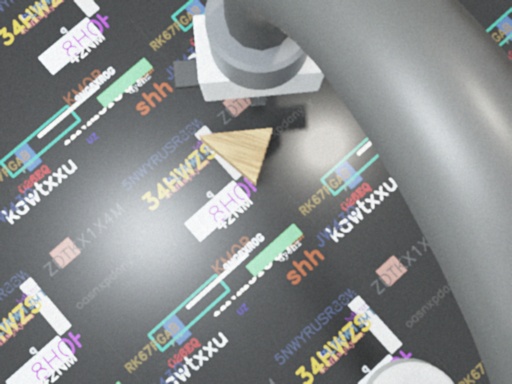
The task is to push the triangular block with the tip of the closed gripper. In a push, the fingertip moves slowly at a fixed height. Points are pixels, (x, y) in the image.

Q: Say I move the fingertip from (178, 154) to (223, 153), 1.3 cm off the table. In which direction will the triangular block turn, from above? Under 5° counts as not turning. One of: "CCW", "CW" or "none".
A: CW
